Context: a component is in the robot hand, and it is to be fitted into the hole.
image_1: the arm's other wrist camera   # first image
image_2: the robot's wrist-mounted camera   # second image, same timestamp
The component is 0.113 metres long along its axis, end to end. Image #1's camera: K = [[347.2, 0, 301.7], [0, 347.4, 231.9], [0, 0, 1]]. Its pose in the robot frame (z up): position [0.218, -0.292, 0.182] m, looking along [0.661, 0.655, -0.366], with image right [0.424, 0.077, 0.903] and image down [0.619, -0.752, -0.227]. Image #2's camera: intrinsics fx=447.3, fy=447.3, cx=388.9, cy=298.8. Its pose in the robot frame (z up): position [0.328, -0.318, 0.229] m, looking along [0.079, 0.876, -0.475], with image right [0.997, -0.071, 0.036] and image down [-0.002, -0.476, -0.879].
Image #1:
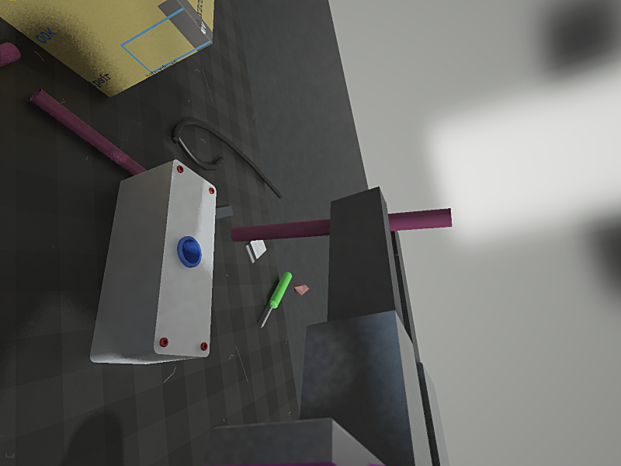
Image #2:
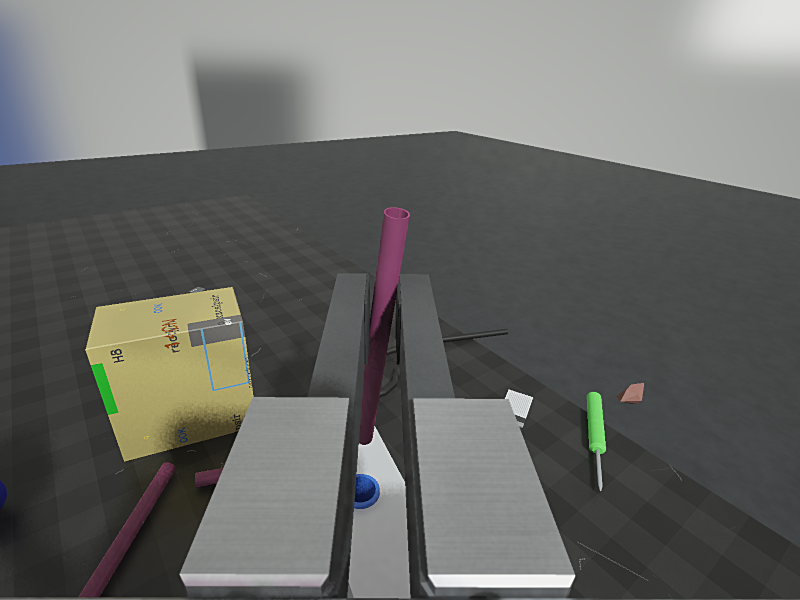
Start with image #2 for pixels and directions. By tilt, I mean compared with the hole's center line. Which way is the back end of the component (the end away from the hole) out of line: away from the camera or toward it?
Toward it
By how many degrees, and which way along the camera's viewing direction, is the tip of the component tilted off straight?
8° away from the camera
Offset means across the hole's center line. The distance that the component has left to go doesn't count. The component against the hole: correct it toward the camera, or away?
toward the camera
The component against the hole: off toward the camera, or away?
away
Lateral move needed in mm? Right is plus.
-1.3 mm
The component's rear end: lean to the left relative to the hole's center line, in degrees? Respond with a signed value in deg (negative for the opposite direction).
-5
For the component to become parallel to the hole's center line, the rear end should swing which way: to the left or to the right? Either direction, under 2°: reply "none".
Left
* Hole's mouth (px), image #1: [191, 251]
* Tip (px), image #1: [234, 234]
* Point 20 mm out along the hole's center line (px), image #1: [219, 244]
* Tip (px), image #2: [363, 437]
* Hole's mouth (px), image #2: [360, 489]
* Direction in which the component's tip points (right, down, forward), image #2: [-0.12, 0.80, 0.58]
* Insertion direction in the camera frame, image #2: [-0.04, 0.88, 0.47]
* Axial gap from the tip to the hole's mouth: 28.0 mm
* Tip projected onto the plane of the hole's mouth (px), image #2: [363, 479]
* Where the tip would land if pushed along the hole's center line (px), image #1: [195, 245]
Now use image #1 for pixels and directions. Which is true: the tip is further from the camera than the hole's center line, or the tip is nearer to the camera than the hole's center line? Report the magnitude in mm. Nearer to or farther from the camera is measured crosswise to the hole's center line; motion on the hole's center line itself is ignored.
Further, 5.2 mm
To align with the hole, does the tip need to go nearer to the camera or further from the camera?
Nearer
